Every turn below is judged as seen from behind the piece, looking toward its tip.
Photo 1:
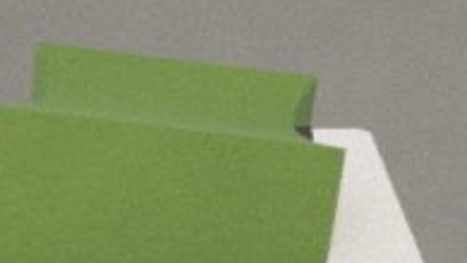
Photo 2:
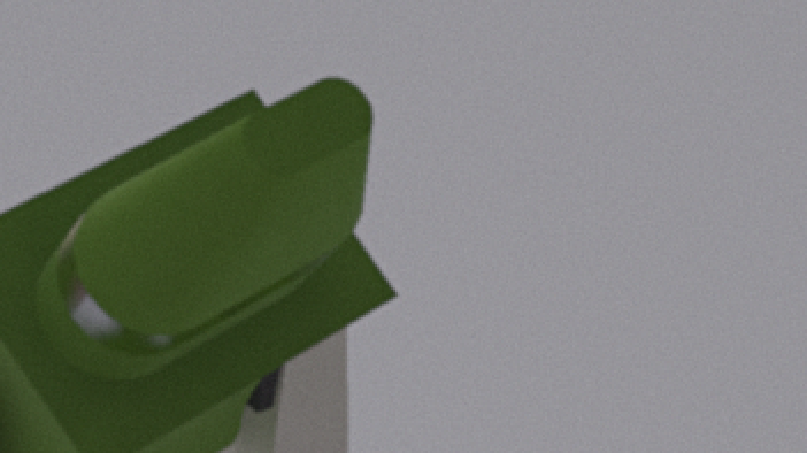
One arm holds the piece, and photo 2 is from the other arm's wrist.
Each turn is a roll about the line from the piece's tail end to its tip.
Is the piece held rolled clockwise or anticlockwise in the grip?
clockwise
